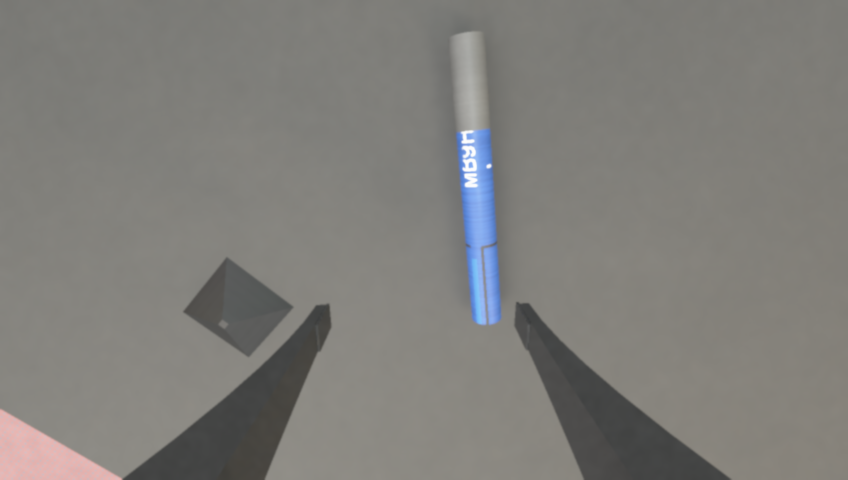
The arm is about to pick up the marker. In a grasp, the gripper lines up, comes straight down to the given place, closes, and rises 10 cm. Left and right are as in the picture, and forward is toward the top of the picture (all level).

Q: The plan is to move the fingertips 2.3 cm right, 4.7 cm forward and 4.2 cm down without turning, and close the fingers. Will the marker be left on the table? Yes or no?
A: No

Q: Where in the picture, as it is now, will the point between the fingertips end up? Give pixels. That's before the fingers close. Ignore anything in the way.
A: (468, 188)

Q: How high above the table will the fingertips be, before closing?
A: 0.6 cm

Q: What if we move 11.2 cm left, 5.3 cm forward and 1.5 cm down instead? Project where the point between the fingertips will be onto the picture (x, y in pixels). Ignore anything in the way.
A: (158, 185)

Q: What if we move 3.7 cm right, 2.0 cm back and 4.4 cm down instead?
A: (489, 308)

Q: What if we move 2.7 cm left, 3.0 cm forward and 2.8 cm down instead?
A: (365, 229)
